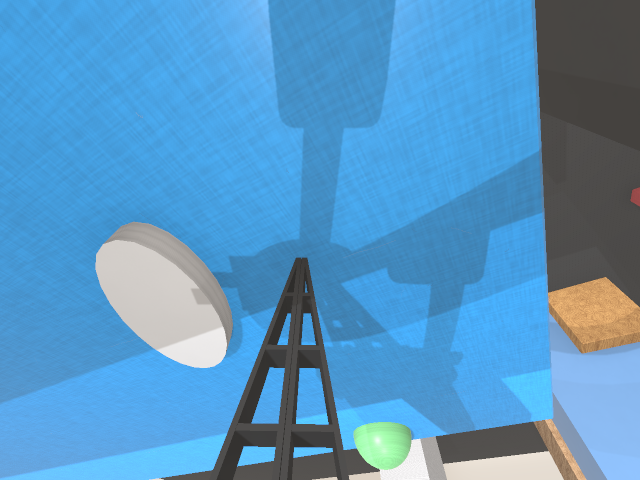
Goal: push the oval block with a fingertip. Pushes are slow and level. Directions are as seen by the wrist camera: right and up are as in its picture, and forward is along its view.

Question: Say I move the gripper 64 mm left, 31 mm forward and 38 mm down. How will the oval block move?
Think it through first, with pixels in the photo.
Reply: The push goes from (302, 265) to (199, 323).
In the photo, it goes mostly left.
The center of mass is at (175, 308).
The push's line passes below the center of mass.
Pushing left, below the center of mass, turns it clockwise.
Answer: It slides, and turns clockwise by about 25° (seen from above).
